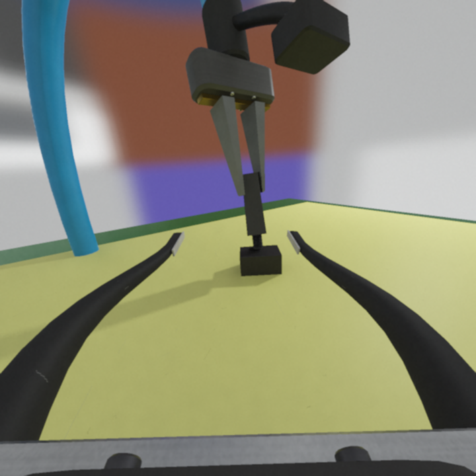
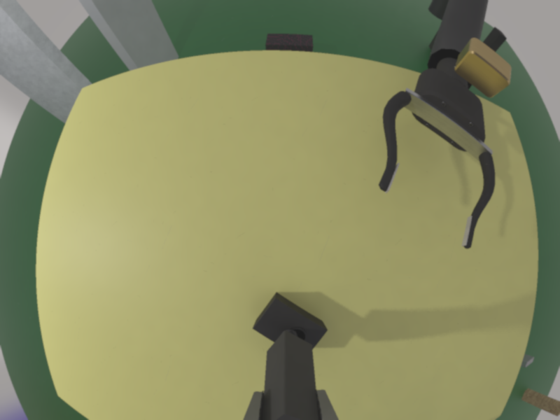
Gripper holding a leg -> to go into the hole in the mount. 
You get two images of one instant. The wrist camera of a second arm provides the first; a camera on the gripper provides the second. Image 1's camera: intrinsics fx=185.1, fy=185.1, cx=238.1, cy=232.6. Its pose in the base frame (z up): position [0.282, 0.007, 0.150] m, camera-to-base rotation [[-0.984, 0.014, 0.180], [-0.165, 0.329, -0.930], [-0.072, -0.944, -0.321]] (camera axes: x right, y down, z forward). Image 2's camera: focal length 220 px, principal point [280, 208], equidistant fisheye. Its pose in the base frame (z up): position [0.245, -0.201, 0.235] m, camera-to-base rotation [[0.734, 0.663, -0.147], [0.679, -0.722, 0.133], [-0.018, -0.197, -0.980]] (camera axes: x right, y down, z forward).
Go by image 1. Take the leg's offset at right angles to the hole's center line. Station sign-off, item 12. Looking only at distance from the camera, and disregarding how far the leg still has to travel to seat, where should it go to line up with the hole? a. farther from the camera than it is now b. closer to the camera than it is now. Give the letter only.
b
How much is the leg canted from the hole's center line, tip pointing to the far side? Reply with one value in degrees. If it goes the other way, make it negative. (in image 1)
-7
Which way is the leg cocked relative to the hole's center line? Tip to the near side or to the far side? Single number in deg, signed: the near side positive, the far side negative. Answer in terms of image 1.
7
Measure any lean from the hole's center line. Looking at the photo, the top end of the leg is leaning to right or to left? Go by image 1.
left
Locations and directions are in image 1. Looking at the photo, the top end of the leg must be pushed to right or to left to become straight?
right
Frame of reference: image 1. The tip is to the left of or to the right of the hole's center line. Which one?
right
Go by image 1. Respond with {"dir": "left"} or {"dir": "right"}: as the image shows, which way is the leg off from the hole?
{"dir": "right"}
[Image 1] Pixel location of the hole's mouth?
[254, 249]
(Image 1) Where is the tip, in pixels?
[258, 247]
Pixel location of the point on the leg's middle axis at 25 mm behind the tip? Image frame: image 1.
[256, 231]
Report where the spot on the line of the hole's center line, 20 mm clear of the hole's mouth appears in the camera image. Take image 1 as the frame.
[253, 237]
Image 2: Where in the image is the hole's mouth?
[296, 337]
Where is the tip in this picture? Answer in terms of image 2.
[289, 336]
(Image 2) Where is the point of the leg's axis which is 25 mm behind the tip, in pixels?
[289, 350]
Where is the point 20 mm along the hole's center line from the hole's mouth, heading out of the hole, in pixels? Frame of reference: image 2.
[297, 345]
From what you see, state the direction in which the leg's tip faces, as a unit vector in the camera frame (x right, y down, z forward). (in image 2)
[0.03, 0.06, 1.00]
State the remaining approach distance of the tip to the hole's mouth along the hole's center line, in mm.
1.2 mm
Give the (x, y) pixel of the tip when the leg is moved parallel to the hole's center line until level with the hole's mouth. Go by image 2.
[289, 335]
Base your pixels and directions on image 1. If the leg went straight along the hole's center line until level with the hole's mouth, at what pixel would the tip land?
[258, 248]
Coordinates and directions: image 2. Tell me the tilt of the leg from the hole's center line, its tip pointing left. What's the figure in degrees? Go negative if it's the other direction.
-1
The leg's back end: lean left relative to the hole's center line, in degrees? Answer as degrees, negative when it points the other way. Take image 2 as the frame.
1
